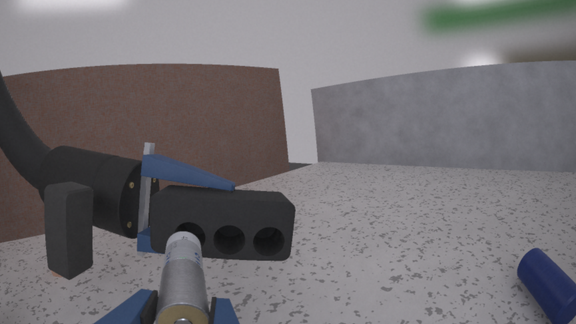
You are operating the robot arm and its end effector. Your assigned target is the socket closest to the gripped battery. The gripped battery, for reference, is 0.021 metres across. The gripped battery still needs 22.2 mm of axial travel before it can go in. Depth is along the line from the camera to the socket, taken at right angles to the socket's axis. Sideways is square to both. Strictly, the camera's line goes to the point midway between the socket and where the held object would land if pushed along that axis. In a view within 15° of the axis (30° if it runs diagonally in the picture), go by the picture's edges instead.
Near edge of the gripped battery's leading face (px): (190, 232)
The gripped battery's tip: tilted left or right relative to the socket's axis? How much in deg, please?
Left, 10°
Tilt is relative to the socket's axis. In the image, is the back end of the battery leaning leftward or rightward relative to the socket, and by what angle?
Rightward, 10°
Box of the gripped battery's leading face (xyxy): [166, 231, 200, 261]
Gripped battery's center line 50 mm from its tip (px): (182, 294)
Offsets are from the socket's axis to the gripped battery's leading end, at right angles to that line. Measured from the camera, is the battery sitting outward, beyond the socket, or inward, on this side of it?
Inward
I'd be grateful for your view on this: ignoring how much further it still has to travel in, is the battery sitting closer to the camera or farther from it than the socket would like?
closer
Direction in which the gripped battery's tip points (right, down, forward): [-0.19, -0.09, 0.98]
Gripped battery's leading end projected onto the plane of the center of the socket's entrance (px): (189, 234)
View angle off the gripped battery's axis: 26°
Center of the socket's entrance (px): (189, 237)
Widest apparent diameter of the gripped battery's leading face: 34 px
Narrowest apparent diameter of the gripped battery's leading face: 30 px
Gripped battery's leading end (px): (183, 246)
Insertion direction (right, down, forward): [-0.03, -0.03, 1.00]
